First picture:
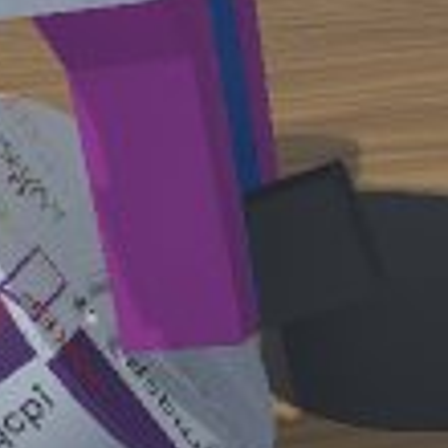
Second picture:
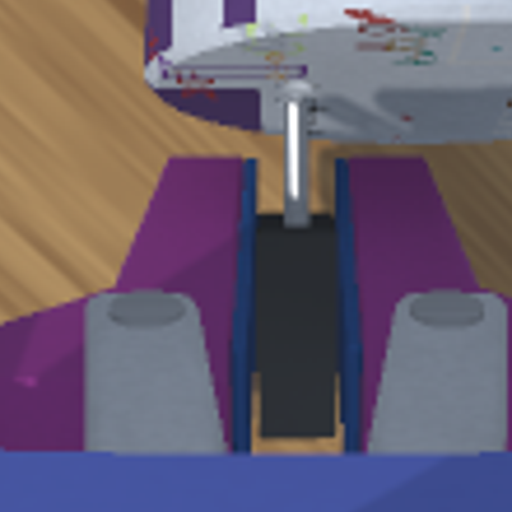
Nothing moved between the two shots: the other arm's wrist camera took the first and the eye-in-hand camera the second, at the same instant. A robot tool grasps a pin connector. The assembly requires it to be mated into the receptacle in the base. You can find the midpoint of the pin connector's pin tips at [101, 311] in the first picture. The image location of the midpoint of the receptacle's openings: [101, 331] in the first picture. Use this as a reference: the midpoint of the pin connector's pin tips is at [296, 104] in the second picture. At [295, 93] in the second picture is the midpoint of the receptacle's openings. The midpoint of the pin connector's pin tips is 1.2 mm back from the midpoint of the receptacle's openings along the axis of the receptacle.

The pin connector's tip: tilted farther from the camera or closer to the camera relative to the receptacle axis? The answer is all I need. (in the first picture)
closer
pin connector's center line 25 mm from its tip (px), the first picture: [354, 227]
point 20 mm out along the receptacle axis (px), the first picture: [269, 209]
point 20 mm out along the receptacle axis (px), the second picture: [295, 346]
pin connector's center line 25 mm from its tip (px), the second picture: [297, 415]
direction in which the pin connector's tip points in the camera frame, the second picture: [0.00, -1.00, -0.02]
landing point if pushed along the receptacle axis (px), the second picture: [296, 89]
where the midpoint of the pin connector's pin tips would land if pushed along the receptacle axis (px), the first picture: [91, 318]
